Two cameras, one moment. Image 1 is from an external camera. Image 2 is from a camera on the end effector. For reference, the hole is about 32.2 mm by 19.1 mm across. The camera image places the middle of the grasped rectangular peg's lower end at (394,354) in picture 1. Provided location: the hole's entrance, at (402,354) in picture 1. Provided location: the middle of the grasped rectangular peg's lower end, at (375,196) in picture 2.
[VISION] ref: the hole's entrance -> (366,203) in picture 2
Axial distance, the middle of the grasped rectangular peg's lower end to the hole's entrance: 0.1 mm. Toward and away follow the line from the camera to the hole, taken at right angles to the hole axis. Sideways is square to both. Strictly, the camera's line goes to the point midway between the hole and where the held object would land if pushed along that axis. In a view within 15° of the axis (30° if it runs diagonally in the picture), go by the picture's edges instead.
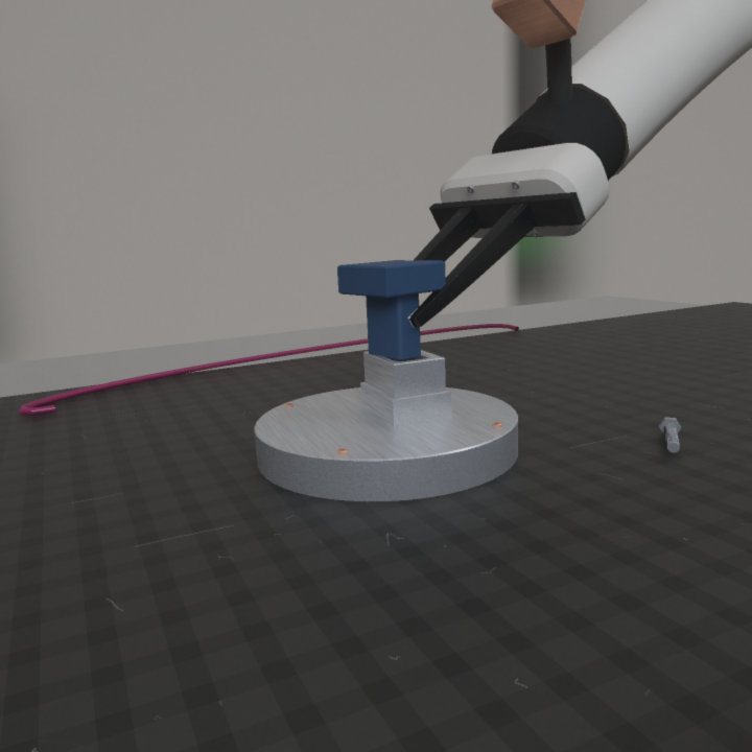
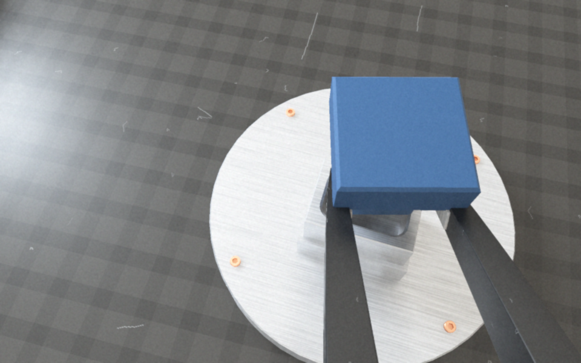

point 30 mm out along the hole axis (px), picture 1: (400,297)
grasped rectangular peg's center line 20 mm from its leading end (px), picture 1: (392,316)
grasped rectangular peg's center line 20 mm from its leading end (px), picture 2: (384,172)
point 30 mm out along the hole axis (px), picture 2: (380,166)
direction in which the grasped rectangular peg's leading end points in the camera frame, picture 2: [0.00, 0.44, 0.90]
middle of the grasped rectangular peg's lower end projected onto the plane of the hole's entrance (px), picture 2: (375,196)
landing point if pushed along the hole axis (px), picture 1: (394,354)
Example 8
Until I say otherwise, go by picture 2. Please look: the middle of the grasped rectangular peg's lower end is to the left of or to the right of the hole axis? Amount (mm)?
right, 2.1 mm
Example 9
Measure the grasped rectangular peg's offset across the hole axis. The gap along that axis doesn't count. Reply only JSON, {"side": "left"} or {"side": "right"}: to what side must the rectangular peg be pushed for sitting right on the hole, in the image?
{"side": "left"}
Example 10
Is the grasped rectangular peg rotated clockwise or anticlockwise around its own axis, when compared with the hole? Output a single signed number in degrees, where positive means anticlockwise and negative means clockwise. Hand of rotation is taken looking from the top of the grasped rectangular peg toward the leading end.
17
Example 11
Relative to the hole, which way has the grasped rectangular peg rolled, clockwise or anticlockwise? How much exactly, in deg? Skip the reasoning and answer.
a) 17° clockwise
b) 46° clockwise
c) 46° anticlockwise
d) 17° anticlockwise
d
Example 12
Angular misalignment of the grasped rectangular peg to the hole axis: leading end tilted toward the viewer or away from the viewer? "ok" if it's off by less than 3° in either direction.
ok
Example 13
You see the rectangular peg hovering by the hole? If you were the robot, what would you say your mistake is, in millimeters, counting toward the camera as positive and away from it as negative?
-3.9 mm
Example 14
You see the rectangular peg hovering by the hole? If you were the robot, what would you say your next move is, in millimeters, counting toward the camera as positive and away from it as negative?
+3.9 mm
